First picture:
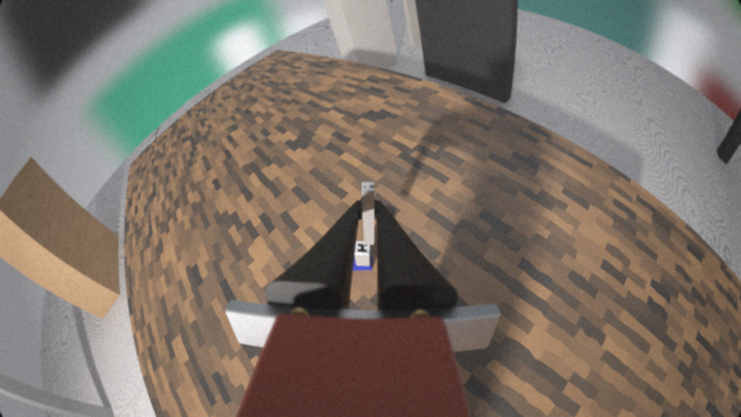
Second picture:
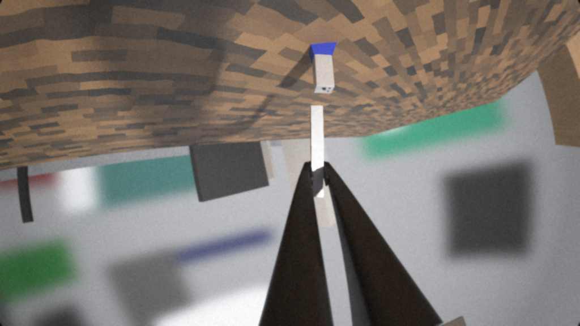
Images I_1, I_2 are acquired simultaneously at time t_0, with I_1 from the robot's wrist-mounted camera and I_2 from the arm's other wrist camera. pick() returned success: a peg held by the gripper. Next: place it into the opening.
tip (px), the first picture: (369, 240)
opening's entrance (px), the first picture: (362, 247)
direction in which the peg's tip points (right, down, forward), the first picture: [0.01, 0.66, 0.75]
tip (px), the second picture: (316, 106)
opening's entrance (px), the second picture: (323, 89)
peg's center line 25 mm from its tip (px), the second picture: (316, 143)
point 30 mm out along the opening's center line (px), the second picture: (325, 131)
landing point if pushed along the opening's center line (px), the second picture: (315, 89)
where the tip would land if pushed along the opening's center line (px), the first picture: (369, 247)

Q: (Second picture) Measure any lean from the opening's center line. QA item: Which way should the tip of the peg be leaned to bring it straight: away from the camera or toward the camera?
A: The tip should be leaned 7° away from the camera.

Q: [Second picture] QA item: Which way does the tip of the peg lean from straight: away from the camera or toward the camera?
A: The tip leans 7° toward the camera.

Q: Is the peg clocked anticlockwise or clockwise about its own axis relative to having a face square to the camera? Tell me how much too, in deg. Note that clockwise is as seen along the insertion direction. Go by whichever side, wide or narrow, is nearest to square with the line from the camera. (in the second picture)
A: Can't tell exactly from this view: probably between 29° clockwise and 12° anticlockwise. A closer look or another angle would help.

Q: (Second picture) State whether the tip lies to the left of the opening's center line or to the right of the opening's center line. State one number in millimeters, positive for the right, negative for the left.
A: -5.9

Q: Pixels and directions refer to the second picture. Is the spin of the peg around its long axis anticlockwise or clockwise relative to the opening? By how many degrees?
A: Unclear from this view: somewhere between 21° clockwise and 8° anticlockwise. I'd look again from closer, or from another side.

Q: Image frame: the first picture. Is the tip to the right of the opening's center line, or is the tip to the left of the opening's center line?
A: right

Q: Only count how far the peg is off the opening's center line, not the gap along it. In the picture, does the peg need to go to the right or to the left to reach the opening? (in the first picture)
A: It needs to go to the left.
